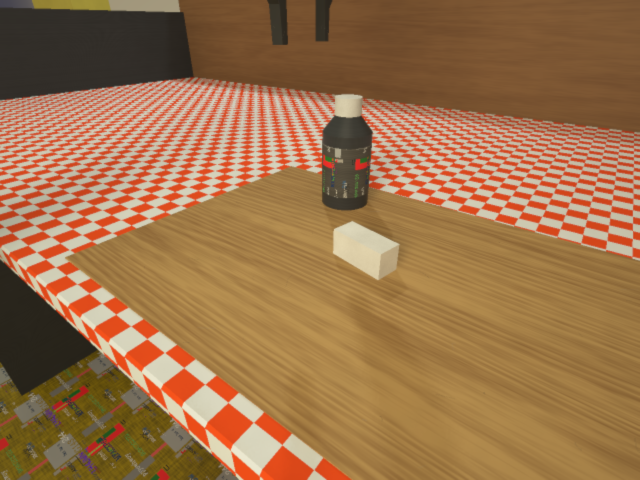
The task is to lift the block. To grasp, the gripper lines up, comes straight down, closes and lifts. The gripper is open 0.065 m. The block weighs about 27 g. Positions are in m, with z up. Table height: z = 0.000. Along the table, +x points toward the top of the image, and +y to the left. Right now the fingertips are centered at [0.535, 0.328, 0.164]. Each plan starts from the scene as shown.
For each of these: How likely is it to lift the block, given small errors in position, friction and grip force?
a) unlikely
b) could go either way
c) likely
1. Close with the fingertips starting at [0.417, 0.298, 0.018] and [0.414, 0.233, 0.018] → a
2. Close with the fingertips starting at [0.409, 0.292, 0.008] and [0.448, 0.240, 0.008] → c
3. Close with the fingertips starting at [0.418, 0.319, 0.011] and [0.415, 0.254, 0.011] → a
